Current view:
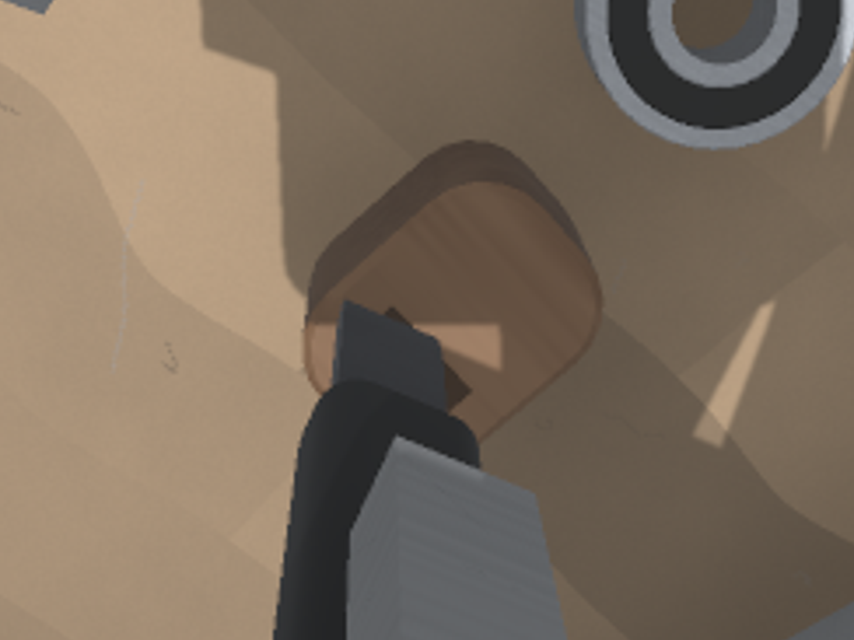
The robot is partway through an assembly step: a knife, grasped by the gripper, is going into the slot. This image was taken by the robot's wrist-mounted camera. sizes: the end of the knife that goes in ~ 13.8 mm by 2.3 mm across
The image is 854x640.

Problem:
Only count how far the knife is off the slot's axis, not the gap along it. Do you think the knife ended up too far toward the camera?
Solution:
Yes

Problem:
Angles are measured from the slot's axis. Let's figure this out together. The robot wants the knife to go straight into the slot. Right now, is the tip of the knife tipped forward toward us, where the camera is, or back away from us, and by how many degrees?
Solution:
Forward toward us, 2 degrees.

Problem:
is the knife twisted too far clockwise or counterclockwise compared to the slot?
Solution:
counterclockwise

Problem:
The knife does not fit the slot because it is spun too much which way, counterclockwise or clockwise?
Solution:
counterclockwise

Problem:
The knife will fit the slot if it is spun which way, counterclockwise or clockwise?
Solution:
clockwise

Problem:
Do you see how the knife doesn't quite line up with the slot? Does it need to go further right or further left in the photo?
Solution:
It needs to go further right.
